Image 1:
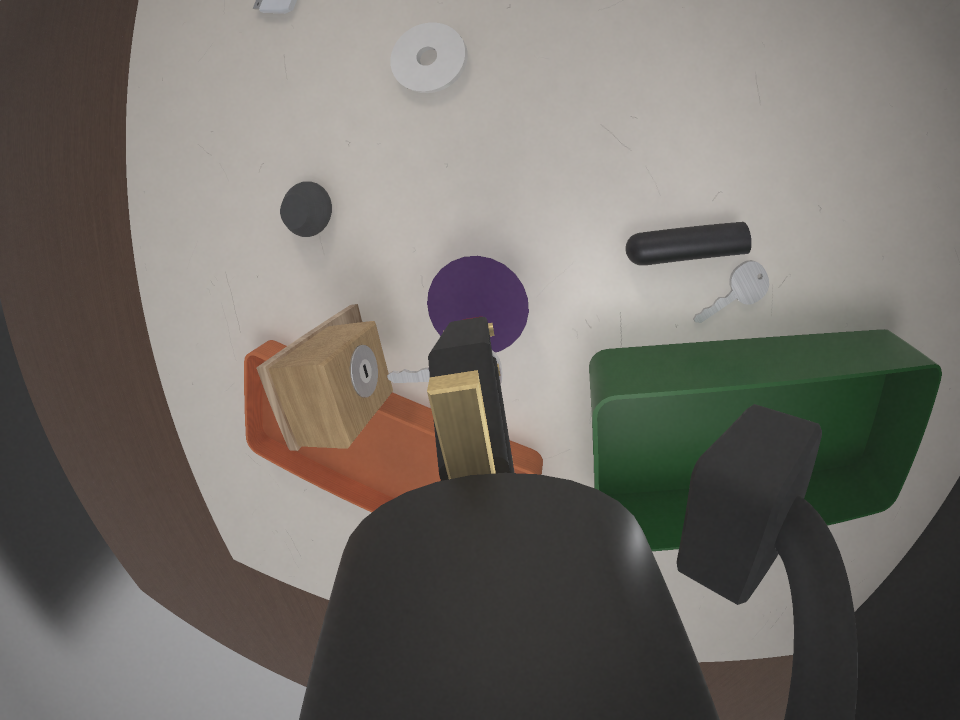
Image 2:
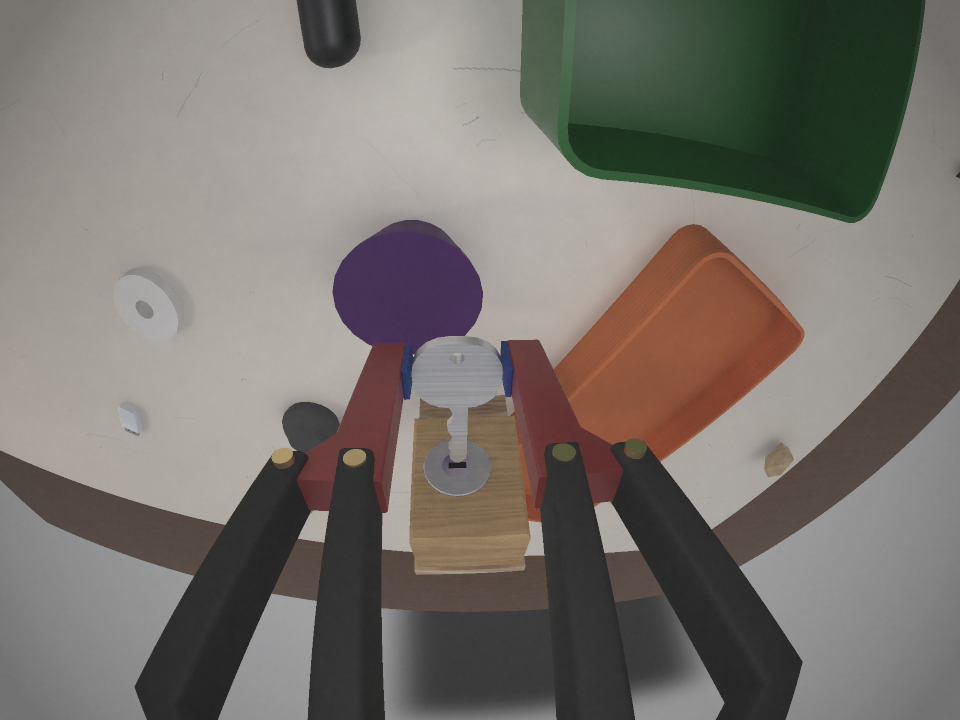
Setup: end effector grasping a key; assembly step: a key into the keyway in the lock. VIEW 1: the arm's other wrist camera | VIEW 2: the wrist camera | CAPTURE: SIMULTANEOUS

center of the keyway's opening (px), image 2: [457, 465]
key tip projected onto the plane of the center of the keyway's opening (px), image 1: [359, 378]
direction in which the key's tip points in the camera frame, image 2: [-0.04, 0.72, 0.69]
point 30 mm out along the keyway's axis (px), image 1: [416, 368]
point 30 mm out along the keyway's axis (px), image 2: [455, 422]
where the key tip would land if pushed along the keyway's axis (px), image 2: [458, 482]
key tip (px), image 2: [457, 459]
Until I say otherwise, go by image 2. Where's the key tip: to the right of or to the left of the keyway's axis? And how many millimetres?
0.0 mm
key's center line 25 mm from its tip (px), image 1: [435, 374]
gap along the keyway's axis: 17.4 mm
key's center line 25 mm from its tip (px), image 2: [457, 417]
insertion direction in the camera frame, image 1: [-0.97, 0.05, 0.25]
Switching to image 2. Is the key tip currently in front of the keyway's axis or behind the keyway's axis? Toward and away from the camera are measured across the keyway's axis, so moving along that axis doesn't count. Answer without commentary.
in front
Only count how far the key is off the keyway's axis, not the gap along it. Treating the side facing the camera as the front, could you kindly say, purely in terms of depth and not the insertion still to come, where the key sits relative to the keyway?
In front of it
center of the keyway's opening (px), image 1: [365, 371]
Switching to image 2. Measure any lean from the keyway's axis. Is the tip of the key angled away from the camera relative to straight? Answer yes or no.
no
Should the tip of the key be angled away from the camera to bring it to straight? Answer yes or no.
yes
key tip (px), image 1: [388, 376]
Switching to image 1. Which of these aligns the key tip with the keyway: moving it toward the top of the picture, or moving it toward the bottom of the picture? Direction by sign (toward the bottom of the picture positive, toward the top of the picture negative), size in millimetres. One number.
-3.4
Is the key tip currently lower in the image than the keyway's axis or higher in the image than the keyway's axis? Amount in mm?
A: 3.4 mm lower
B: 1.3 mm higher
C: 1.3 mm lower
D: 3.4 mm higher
A
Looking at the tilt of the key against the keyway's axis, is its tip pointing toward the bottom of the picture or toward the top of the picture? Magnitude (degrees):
0 degrees
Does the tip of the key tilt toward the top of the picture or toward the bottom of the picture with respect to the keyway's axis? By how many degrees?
0 degrees
